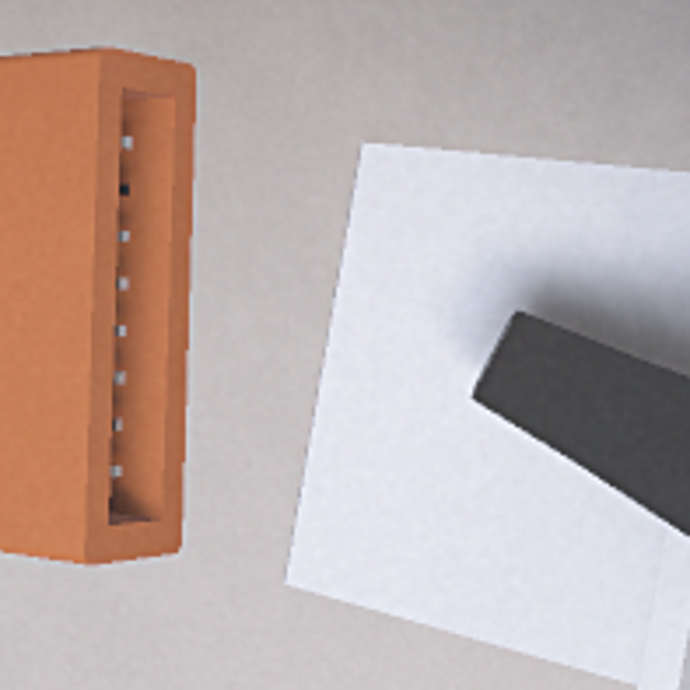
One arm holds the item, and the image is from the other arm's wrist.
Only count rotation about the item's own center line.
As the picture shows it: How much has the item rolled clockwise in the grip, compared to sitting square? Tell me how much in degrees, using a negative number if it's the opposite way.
-7

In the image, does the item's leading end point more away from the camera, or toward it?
Away
